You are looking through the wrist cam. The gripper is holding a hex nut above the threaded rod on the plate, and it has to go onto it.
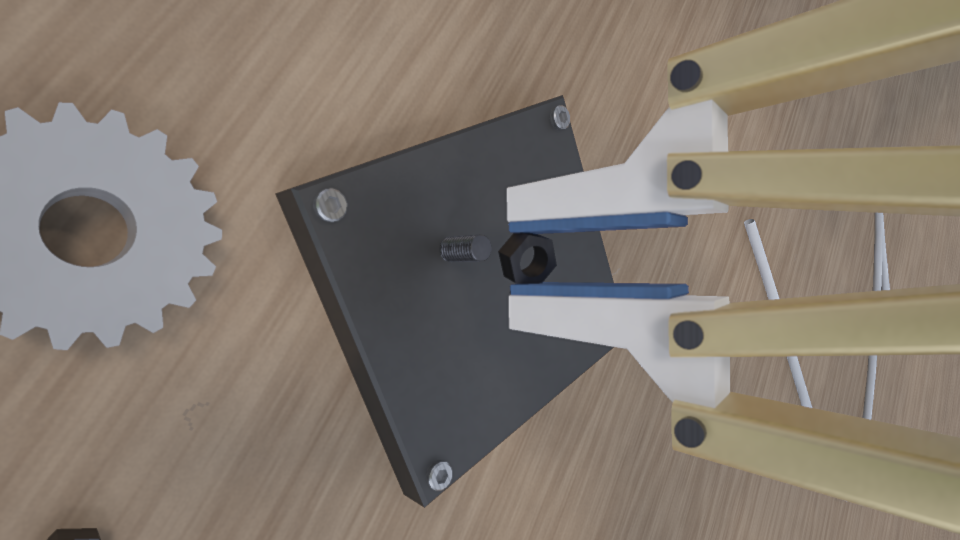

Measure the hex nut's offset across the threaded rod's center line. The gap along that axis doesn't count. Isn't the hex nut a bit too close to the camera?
No

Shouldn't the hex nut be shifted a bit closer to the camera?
Yes

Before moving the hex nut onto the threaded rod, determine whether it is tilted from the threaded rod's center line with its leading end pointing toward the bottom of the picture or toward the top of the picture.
Up

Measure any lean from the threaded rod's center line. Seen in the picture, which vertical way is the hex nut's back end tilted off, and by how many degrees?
Down, 15.0°

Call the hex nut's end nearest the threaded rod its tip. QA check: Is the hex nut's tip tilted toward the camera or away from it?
The tip is tilted 11.9° away from the camera.

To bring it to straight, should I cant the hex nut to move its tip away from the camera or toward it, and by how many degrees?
Tip toward the camera, 11.9°
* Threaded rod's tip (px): (481, 247)
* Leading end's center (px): (520, 255)
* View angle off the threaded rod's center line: 39.1°
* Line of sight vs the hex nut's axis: 34.6°
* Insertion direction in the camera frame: [-0.63, 0.00, 0.78]
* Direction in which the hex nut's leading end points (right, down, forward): [-0.45, -0.27, 0.85]

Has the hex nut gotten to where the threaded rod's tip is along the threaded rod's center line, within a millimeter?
No
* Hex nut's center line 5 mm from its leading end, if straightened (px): (538, 254)
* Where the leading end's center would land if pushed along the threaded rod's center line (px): (485, 255)
